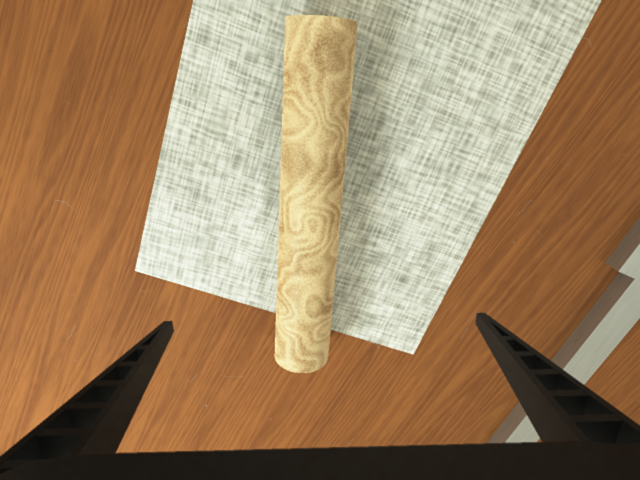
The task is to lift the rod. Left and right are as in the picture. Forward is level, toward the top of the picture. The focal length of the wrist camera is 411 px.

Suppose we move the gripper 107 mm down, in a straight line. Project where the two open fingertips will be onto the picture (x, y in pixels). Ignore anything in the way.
(233, 220) and (407, 215)

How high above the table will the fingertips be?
28 mm

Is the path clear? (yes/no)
yes
